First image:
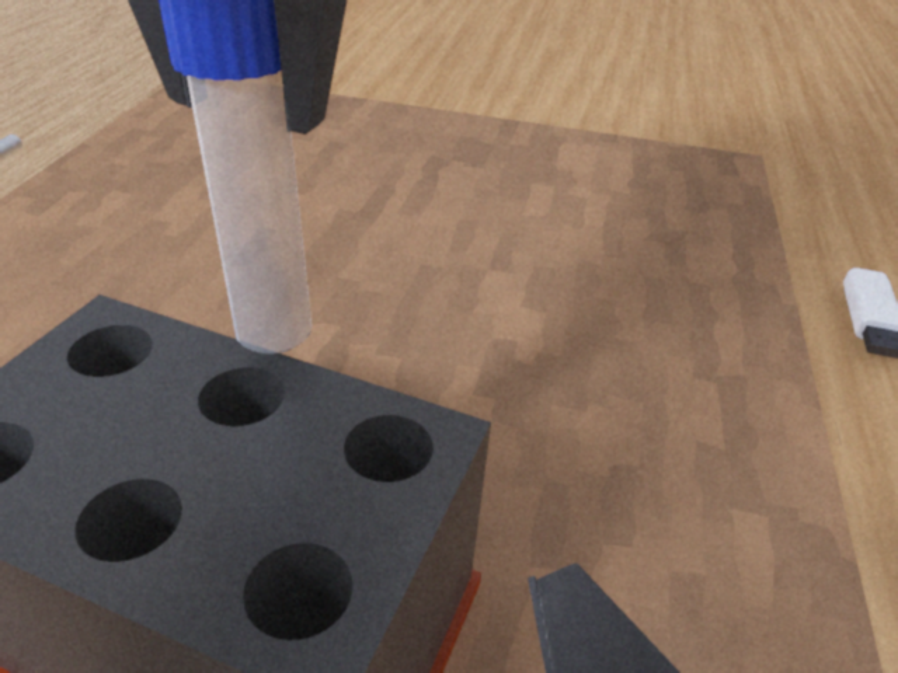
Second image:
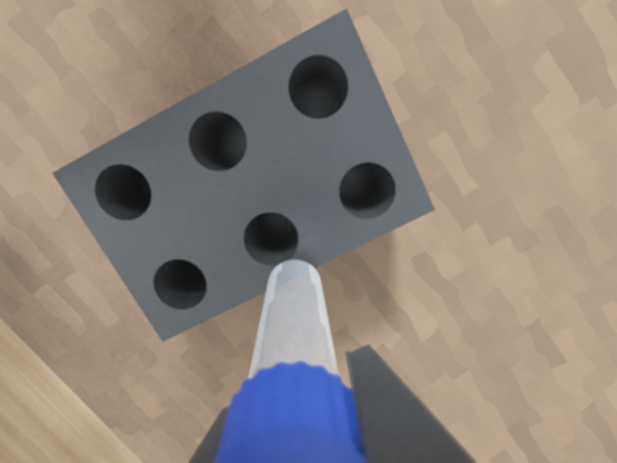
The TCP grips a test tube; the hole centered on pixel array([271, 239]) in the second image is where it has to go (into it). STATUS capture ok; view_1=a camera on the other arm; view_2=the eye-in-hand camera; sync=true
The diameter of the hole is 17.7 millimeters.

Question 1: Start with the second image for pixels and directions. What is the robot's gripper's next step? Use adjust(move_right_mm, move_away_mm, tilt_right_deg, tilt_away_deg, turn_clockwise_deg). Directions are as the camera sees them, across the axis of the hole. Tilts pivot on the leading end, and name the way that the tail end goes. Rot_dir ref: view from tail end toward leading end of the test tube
adjust(-10.5, -10.8, -2, 0, 0)
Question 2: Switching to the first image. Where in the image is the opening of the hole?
[241, 395]
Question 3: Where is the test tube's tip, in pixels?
[274, 332]
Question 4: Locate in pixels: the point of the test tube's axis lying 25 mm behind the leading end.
[260, 232]
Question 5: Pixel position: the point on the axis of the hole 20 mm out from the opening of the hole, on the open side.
[228, 320]
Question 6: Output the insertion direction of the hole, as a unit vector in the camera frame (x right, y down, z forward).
[-0.05, 0.77, 0.64]
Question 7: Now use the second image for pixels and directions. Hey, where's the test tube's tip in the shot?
[294, 284]
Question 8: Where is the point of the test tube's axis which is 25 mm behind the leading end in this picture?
[294, 320]
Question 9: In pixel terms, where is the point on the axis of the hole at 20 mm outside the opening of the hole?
[263, 257]
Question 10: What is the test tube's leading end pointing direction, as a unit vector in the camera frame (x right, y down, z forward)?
[-0.04, -0.22, 0.98]
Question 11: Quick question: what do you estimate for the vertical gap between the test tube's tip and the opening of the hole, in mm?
5.6 mm
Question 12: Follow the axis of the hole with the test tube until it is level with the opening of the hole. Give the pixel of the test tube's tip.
[295, 277]
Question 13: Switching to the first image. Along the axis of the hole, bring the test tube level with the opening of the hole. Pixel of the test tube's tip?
[277, 352]
